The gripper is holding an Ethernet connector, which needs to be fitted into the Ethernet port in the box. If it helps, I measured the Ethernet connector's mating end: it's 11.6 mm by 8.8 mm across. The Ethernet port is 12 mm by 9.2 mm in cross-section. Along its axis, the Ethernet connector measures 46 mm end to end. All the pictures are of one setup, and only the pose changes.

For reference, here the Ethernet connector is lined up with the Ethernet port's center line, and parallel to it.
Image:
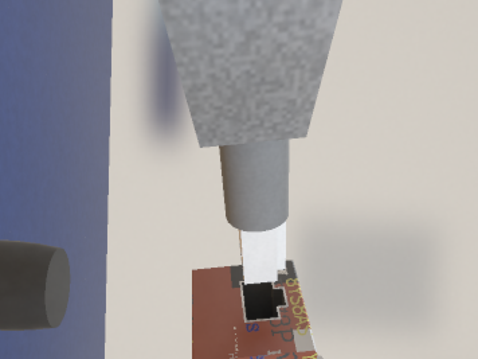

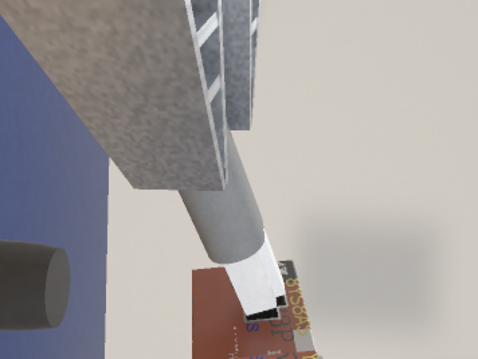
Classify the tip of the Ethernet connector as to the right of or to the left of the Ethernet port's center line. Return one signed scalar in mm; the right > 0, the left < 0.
+0.2
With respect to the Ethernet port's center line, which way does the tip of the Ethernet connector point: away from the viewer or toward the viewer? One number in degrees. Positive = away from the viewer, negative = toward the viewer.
-7
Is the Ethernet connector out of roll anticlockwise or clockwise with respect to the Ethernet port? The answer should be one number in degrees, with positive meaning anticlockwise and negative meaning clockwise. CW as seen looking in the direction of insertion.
-2
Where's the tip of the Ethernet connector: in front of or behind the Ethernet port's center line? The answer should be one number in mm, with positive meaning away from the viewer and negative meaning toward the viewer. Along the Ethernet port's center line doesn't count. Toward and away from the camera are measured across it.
-2.4

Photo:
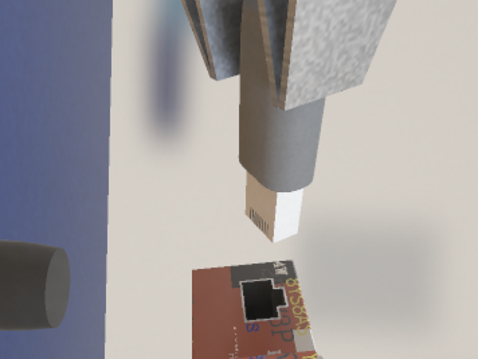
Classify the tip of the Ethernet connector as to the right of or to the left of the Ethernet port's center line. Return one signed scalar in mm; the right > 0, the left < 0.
+3.1
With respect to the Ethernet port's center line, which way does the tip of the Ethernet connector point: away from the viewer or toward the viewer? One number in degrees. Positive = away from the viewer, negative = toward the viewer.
+4
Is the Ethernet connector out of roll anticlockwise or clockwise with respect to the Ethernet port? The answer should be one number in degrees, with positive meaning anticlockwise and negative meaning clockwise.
+26
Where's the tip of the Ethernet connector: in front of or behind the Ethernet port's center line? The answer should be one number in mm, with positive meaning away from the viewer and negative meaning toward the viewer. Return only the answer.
+12.6

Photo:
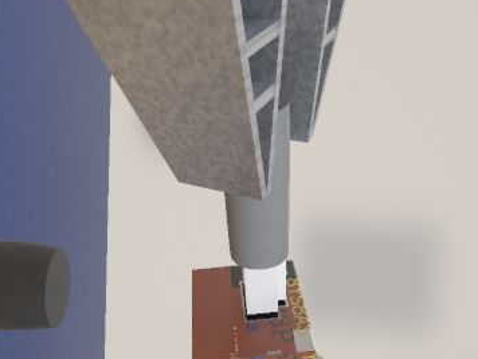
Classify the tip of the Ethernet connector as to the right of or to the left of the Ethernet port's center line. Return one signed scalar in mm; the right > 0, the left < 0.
+0.1
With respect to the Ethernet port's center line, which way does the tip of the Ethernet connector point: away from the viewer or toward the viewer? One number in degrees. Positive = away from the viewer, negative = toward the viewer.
0
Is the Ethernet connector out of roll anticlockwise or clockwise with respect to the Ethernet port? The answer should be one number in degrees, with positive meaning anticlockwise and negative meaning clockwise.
0
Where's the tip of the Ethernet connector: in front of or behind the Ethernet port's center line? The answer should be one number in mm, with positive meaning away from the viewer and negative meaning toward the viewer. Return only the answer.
+0.1

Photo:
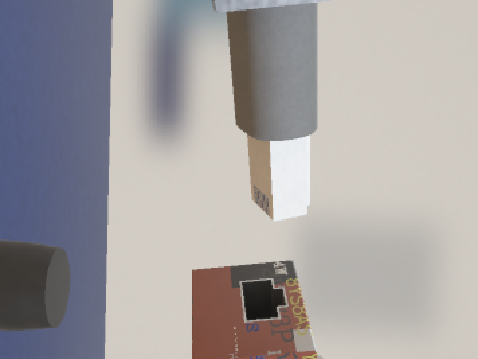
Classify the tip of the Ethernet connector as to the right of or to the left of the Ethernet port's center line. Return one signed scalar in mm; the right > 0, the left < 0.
+4.4
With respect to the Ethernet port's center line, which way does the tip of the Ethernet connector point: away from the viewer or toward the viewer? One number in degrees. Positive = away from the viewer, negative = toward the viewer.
-11
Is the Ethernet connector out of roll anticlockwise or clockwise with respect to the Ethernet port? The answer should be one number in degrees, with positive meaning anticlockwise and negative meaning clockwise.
+14
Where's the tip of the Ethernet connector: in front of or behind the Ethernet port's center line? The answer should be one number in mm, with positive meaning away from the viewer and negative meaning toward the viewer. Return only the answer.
+0.4

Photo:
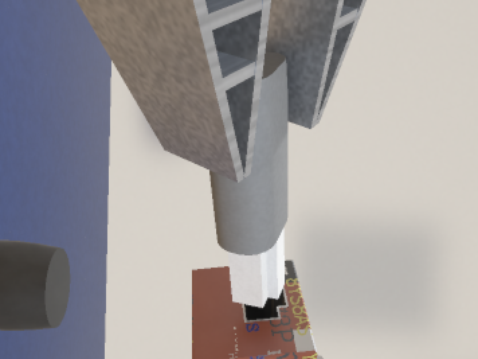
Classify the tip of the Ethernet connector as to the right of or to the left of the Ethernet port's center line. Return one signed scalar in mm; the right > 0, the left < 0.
-0.5
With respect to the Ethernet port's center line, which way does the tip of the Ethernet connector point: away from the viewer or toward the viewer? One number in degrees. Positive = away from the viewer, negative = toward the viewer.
-3
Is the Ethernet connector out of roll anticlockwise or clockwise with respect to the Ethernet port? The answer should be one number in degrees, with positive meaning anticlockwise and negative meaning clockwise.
-24
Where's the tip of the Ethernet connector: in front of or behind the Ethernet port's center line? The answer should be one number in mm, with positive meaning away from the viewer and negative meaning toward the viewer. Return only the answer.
-2.0

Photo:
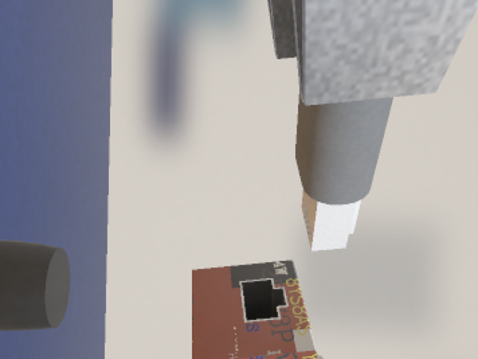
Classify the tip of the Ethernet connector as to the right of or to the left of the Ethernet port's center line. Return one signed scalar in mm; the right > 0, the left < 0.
+13.1
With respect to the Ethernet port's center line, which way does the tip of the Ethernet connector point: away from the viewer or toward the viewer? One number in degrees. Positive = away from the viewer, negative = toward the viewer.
+11
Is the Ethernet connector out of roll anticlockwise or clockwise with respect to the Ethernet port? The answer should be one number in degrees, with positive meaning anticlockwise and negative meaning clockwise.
-1
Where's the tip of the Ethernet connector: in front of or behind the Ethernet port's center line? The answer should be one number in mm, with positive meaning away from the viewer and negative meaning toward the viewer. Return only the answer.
+2.1

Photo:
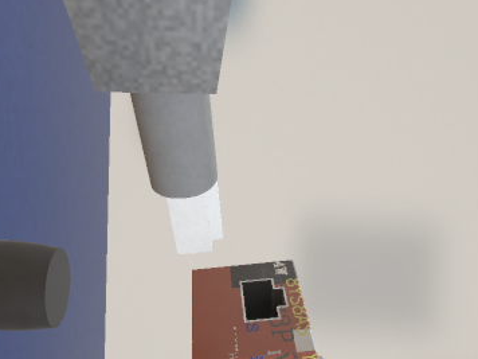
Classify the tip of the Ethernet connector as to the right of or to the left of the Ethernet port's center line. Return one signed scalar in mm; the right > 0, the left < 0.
-12.2
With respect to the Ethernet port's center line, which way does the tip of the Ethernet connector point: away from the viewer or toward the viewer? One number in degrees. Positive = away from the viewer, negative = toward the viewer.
+4
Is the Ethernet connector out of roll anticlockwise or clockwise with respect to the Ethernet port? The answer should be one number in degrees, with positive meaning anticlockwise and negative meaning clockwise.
0
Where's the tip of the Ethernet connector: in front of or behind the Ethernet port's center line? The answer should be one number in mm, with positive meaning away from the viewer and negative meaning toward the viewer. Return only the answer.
+0.9
